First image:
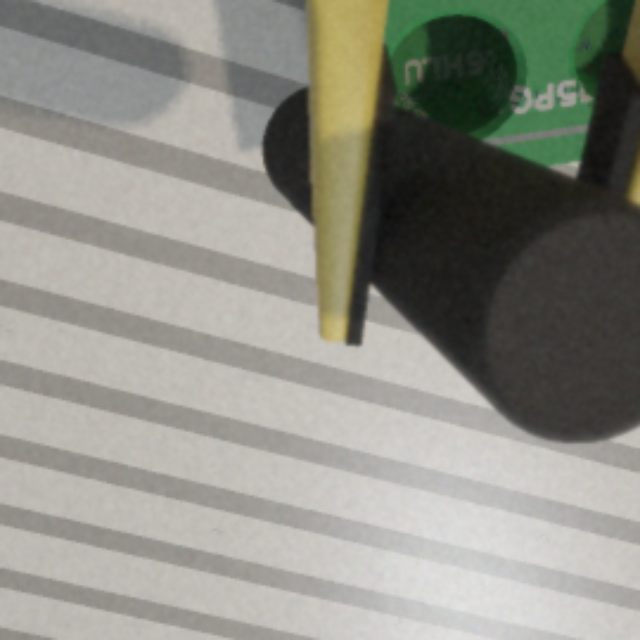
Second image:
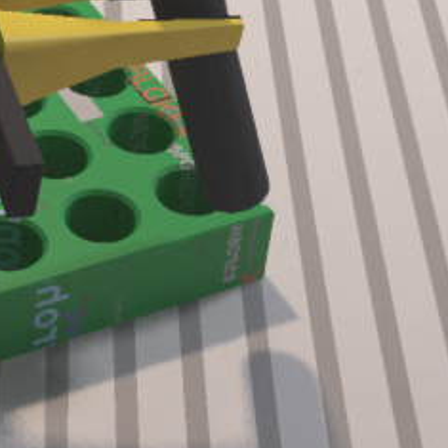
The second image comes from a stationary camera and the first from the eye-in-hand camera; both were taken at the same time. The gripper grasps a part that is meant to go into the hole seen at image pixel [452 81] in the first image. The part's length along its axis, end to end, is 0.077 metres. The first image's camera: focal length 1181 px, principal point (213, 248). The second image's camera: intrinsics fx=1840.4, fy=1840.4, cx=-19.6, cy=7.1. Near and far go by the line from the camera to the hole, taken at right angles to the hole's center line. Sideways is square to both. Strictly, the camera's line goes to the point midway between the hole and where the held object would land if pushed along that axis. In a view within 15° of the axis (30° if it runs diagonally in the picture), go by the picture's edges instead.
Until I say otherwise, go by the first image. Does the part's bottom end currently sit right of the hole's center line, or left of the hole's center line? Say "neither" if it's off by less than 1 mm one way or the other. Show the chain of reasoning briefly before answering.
Tip at (323, 146), hole at (452, 81)
Gap along the axis ≈ 13.5 mm
Pushed straight in, it lands at (315, 104)
Its miss has a component of 137.4 px left
Scale that way ≈ 7.58 px/mm
Offset = 137.4 / 7.58 = 18.1 mm
Answer: Left
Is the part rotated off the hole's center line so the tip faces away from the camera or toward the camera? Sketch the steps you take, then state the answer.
Tip at (323, 146)
50 mm back along its center line: (454, 232)
If it were straight, that would be at (374, 386)
The difference has a component of 105.7 px toward the camera
At about 9.69 px/mm, that's 105.7 / 9.69 = 10.9 mm
Its back end leans asin(10.9 / 50) = 13° that way, so its tip points away from the camera
Answer: Away
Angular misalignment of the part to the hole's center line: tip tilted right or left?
Left
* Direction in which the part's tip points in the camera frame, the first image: [-0.13, -0.23, 0.97]
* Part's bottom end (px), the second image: (237, 193)
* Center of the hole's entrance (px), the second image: (190, 189)
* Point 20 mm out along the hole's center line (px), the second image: (199, 126)
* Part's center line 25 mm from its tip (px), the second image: (215, 110)
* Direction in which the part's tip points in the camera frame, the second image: [0.27, 0.81, 0.52]
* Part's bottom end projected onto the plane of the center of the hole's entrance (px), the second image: (230, 235)
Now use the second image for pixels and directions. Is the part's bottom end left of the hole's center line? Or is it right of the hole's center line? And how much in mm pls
11.2 mm right
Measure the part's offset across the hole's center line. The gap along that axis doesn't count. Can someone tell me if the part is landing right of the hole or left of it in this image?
It's landing right of it.
